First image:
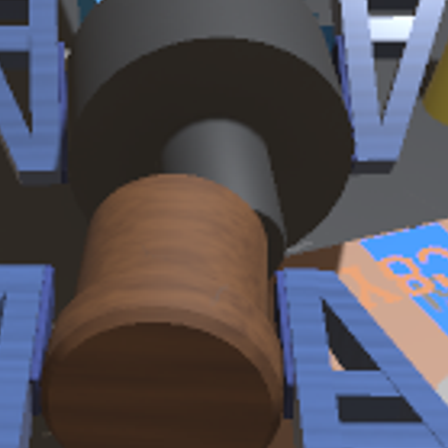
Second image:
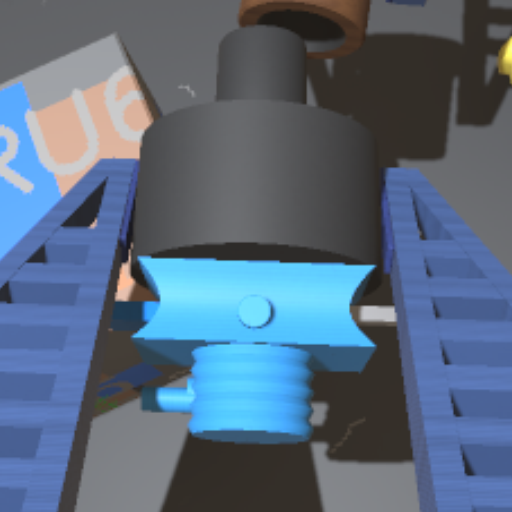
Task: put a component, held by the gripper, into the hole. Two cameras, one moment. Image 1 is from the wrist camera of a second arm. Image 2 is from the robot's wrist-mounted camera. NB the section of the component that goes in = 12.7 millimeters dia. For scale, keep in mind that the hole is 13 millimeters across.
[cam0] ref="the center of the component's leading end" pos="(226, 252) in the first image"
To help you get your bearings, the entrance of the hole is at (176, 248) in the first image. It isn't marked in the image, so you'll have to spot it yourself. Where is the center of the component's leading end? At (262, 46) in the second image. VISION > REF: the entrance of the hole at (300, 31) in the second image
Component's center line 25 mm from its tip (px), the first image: (204, 117)
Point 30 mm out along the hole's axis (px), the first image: (192, 100)
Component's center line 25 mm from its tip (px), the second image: (257, 213)
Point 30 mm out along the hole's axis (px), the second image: (265, 236)
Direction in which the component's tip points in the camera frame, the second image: [0.04, -0.91, 0.42]
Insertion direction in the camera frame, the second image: [0.18, -0.91, 0.37]
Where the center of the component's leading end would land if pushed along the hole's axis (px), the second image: (265, 32)
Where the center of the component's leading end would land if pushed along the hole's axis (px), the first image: (226, 265)

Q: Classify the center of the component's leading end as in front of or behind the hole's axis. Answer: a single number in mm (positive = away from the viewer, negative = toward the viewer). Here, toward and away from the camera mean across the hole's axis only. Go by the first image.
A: 1.7

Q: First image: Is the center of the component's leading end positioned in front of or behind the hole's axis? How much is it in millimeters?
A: 1.7 mm behind

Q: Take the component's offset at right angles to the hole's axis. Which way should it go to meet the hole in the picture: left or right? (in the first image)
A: Left

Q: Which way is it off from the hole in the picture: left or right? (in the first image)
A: Right

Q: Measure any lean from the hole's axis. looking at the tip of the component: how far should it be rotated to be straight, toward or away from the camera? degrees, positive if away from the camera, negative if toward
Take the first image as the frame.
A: -3°

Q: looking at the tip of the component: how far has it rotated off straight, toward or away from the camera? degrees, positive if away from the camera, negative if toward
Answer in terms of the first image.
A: +3°

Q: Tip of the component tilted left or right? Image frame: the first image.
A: Right

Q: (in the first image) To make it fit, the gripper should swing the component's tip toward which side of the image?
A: Left

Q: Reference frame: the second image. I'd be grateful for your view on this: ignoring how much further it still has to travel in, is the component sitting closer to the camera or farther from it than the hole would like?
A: farther

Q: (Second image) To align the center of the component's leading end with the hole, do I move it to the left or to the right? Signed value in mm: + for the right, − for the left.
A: 4.9

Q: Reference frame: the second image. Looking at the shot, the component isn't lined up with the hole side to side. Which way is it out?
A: Left

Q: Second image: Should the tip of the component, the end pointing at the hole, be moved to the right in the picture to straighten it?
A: Yes

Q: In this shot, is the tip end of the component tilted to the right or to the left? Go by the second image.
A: It's tilted to the left.

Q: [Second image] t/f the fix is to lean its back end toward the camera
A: false
